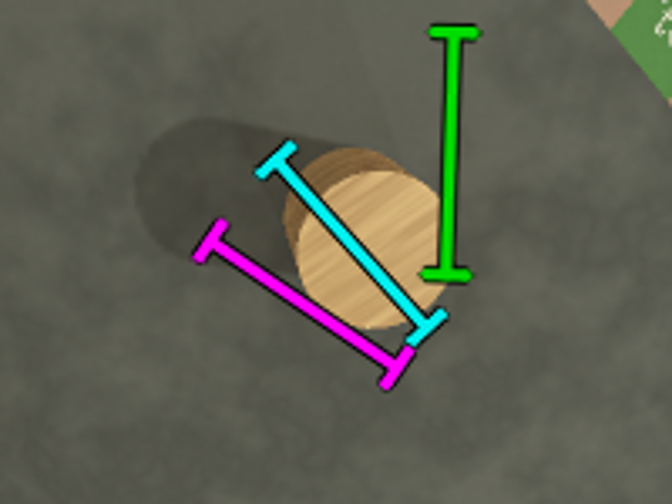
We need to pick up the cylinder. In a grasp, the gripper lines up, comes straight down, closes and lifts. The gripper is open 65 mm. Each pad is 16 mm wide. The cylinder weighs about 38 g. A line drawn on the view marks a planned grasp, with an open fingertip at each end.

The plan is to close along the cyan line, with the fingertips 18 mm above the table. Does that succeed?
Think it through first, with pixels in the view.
Open fingertips: [275, 160] and [426, 327]
Way in: clear.
The fingers overlap it by 36 mm from their tips.
Width at the pads: 38 mm
Once gripped, the pads press on it head-on.
Weight: about 38 g
Center of mass: [362, 232], 5 mm horizontally from the middle of where it's gripped
The pads can hold that.
Answer: Yes
